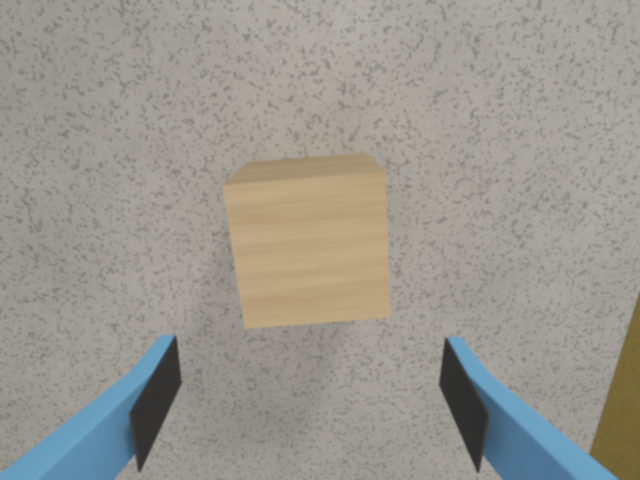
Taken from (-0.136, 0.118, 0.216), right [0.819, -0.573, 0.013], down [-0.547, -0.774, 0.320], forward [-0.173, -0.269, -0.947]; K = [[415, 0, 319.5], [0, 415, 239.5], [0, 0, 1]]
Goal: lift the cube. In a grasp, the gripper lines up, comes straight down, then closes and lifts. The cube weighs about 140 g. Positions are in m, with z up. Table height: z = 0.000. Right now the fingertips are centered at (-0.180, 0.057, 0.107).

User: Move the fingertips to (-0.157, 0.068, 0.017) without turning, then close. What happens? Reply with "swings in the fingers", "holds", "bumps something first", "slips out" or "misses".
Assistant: bumps something first

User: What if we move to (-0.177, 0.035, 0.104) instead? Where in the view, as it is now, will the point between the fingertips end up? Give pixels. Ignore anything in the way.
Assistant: (357, 396)

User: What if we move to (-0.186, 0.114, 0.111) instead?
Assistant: (167, 227)
